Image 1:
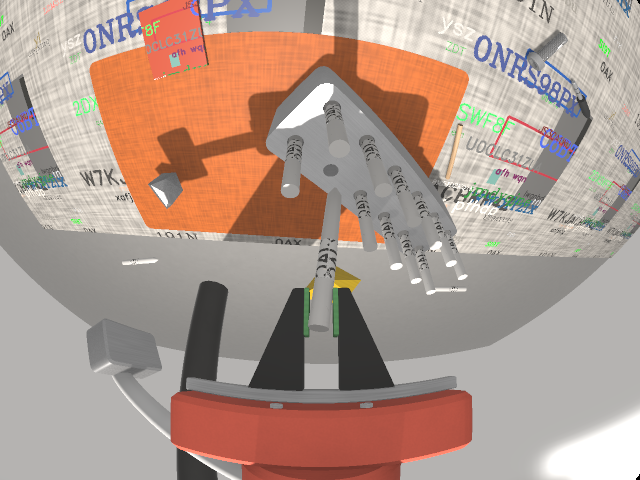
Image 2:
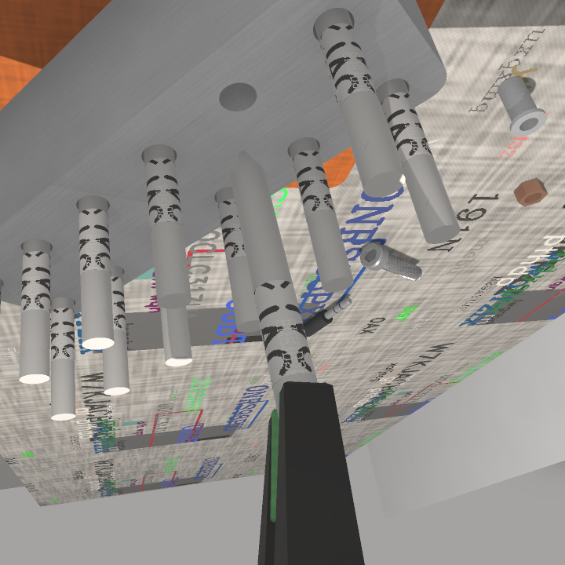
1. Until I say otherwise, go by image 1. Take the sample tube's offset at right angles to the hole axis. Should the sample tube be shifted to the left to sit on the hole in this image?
Yes
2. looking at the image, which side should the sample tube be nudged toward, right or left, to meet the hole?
left
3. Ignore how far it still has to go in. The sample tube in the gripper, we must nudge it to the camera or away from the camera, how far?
To the camera, 2 mm.
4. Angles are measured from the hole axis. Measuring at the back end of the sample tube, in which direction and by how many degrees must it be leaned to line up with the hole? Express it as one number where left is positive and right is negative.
-8°
